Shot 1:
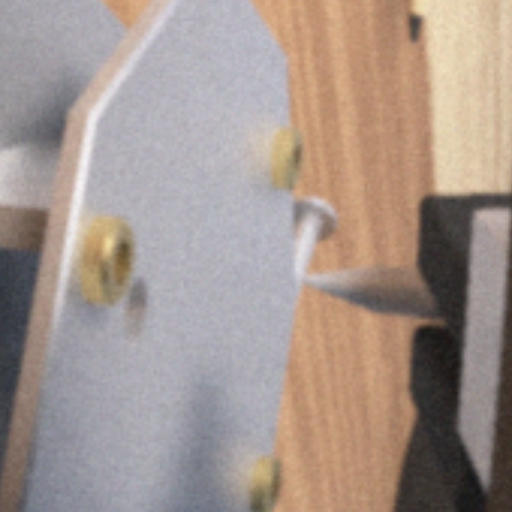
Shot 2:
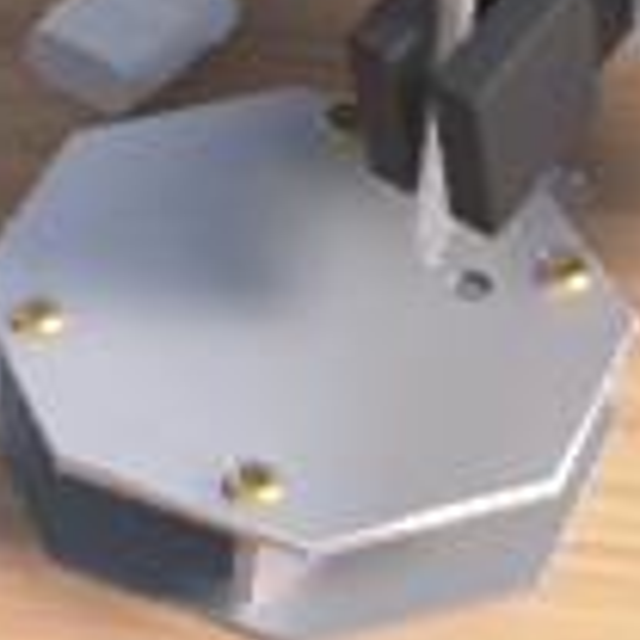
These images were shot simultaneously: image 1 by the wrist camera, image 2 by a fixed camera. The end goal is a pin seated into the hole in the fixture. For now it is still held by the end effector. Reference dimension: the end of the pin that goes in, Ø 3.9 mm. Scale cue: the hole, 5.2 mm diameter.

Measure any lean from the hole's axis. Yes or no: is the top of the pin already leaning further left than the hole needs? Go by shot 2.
yes
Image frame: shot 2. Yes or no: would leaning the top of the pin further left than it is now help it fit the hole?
no
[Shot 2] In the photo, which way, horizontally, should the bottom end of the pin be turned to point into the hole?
Left
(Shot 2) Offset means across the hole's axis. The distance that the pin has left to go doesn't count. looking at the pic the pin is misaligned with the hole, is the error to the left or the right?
to the left
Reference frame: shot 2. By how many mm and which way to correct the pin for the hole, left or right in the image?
5.0 mm right
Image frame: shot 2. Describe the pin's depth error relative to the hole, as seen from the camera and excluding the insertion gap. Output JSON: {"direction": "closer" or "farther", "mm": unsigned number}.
{"direction": "closer", "mm": 9.3}
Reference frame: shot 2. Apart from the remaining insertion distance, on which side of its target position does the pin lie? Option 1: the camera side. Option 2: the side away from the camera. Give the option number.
1
